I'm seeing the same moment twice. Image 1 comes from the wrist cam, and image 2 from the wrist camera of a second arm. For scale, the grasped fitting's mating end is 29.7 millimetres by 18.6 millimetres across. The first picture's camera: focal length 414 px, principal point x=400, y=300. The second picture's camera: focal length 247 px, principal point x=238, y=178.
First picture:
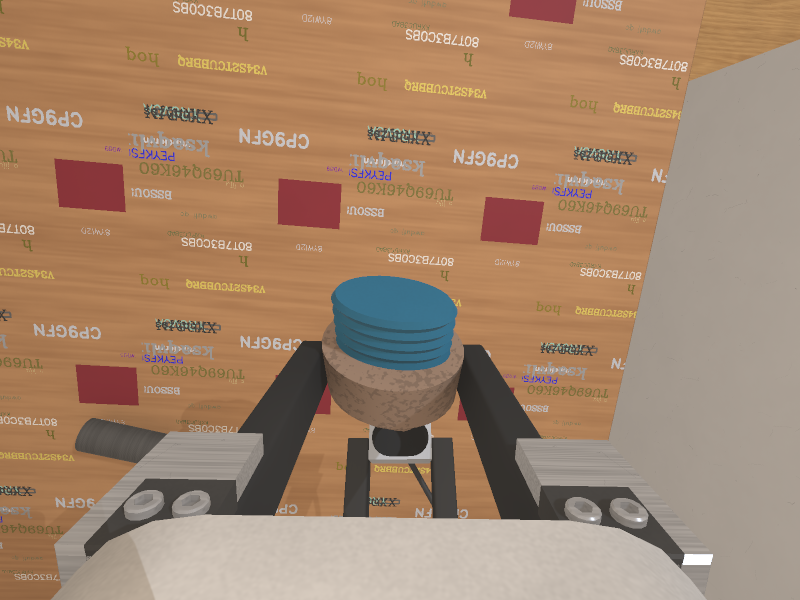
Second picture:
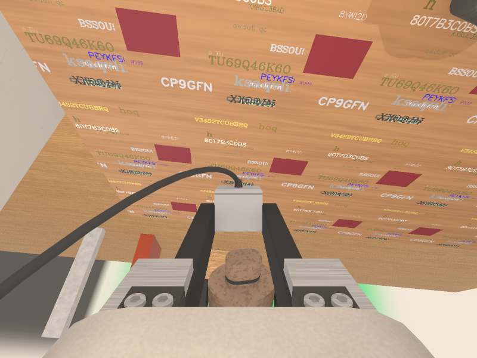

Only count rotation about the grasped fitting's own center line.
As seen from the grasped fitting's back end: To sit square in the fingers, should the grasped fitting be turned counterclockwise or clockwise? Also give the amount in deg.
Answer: counterclockwise, 10°

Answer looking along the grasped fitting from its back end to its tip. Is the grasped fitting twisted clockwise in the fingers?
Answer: yes

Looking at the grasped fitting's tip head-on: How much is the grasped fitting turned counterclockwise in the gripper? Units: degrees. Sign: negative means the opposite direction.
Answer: 10
